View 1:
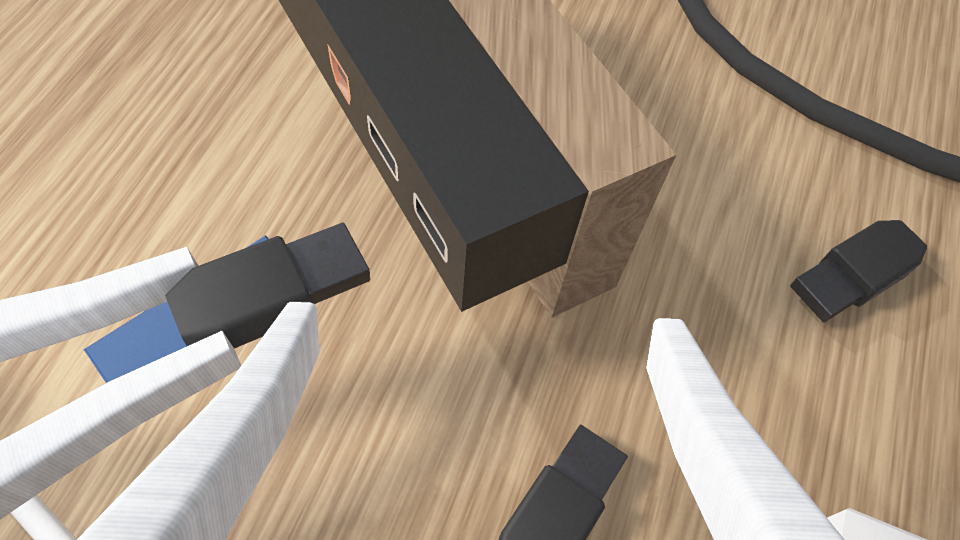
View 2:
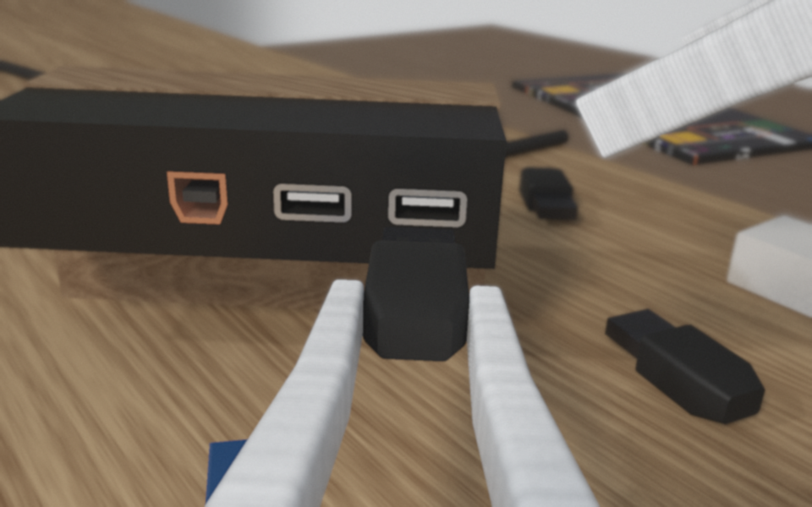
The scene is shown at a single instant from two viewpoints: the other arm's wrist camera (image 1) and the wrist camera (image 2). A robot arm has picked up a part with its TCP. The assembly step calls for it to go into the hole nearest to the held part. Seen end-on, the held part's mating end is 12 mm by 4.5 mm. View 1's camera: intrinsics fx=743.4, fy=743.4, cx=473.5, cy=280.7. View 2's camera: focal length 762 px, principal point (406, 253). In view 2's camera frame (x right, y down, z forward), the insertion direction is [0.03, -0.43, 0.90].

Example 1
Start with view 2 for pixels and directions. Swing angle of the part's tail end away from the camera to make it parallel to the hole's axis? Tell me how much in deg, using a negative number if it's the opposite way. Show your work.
If it were straight, the part would be seen about 24° from end-on
It's seen about 22° from end-on
Its tail end leans 24 - 22 = 2° nearer to the camera, so its leading end points further from the camera
=> 2
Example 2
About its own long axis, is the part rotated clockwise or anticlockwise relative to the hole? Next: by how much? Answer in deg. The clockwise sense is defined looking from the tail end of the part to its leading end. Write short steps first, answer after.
Across its leading end, its midline runs from (383, 238) to (453, 241)
Matched to the hole, that would run from (383, 238) to (453, 241)
So it's rolled about 0°
=> 0°
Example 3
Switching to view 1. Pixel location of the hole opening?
(430, 227)
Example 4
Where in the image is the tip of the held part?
(357, 251)
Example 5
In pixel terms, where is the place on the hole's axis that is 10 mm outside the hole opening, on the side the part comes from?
(383, 247)
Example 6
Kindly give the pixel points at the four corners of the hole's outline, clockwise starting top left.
(416, 197), (445, 245), (444, 258), (416, 211)
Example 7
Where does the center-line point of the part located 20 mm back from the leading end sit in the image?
(256, 291)
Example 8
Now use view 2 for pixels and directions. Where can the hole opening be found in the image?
(427, 208)
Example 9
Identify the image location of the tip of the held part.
(418, 239)
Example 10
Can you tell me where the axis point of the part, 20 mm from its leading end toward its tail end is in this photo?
(416, 290)
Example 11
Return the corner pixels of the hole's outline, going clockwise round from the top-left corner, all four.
(395, 194), (460, 197), (459, 221), (394, 218)
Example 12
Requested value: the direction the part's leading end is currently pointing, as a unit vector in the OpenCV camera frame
[0.03, -0.39, 0.92]
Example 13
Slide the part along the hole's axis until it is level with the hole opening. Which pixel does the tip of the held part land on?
(419, 207)
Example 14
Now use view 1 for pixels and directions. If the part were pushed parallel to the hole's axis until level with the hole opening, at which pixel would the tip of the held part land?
(427, 221)
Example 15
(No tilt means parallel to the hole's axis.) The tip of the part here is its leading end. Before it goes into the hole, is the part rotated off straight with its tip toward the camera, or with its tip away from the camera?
It's rotated with its tip away from the camera.
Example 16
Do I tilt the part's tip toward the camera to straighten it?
Yes.
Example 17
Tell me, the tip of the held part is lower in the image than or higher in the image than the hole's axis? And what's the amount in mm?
1.3 mm higher
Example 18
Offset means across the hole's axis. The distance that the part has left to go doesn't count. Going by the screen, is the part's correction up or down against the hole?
The correction is down on the screen.
